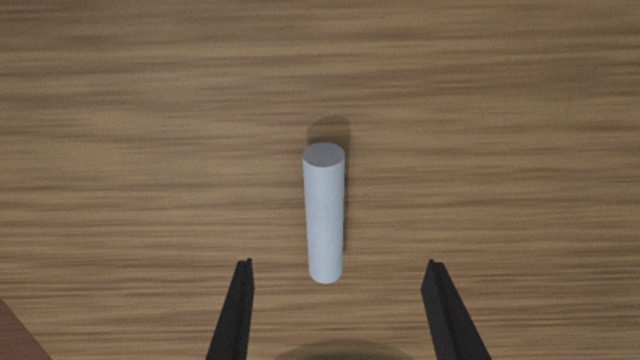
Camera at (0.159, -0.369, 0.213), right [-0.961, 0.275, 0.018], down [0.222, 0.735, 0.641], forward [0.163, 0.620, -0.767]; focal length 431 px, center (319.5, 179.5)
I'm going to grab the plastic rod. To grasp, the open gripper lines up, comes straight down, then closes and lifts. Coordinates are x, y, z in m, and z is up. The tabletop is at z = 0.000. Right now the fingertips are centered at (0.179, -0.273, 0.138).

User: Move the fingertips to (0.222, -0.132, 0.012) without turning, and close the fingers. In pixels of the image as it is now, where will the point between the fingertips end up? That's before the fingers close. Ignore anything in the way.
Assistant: (321, 261)

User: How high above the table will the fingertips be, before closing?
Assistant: 0.012 m

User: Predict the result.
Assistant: It's held firmly, and lifts cleanly.

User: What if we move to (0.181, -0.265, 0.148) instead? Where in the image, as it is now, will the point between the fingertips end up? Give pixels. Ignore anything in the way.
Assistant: (340, 324)

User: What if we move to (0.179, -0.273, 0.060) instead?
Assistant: (329, 123)

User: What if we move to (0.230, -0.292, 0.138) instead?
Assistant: (140, 268)

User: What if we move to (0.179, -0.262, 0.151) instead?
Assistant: (352, 337)

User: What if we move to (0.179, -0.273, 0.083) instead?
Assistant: (331, 157)

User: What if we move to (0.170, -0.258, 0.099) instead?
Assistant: (367, 210)

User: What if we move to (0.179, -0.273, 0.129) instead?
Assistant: (337, 251)
